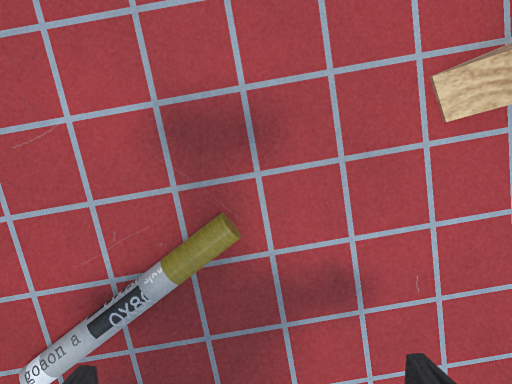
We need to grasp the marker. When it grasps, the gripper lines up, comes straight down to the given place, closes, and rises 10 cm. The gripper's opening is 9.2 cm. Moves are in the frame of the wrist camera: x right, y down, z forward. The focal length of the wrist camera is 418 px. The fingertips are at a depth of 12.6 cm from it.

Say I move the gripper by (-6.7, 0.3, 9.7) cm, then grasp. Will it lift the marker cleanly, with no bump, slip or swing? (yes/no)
yes

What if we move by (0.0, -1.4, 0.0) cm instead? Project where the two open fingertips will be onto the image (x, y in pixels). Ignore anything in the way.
(99, 335) and (404, 325)

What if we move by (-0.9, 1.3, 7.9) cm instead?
(140, 336) and (328, 329)

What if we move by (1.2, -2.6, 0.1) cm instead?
(141, 295) and (443, 285)
